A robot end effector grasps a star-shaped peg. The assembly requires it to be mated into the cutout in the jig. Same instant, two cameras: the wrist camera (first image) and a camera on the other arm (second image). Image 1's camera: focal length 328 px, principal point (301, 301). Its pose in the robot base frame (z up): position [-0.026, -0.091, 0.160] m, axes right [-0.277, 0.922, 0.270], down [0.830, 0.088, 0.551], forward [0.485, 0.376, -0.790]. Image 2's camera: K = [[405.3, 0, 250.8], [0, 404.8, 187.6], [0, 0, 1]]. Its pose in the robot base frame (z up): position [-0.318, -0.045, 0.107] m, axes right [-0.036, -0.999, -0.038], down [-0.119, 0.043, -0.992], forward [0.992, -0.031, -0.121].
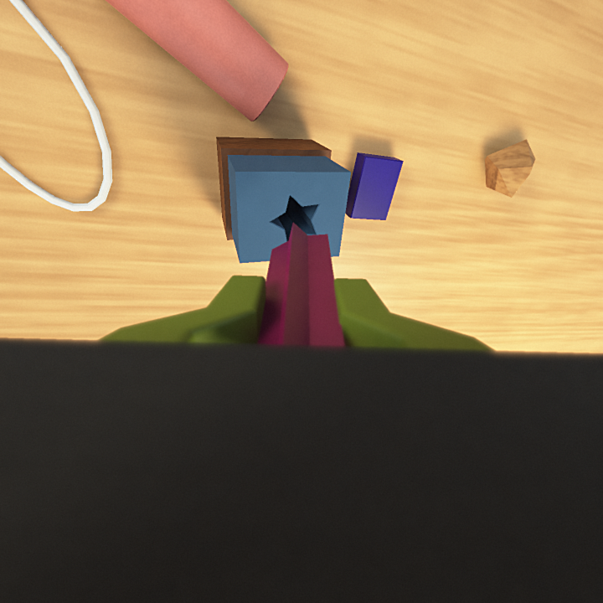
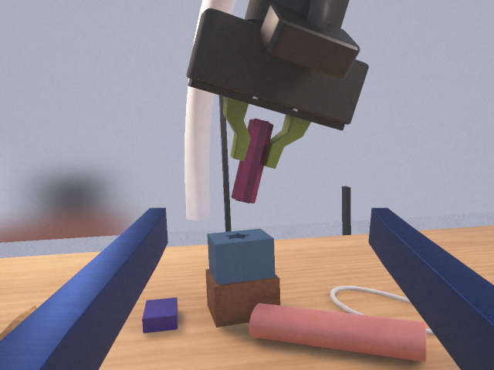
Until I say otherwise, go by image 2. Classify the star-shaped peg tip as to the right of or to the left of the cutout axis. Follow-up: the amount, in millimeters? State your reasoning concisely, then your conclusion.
Tip at (242, 201), cutout at (237, 235)
Gap along the axis ≈ 29.0 mm
Pushed straight in, it lands at (244, 235)
Its miss has a component of 6.9 px right
Scale that way ≈ 1.19 px/mm
Offset = 6.9 / 1.19 = 5.8 mm
=> Right, 5.8 mm
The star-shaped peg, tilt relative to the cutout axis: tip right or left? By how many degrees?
Left, 16°
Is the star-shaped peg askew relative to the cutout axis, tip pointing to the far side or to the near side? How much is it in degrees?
Near side, 4°
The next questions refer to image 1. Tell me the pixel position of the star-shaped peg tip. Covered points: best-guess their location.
(302, 249)
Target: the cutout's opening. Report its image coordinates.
(296, 220)
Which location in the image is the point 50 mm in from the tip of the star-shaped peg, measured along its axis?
(300, 338)
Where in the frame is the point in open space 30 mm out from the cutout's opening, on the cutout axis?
(318, 250)
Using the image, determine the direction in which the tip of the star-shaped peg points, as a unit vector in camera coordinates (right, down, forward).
[0.01, -0.56, 0.83]
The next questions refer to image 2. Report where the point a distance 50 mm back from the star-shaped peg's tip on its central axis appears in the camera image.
(256, 142)
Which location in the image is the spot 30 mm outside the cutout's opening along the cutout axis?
(235, 200)
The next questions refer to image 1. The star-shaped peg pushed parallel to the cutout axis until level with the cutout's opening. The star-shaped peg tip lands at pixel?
(283, 220)
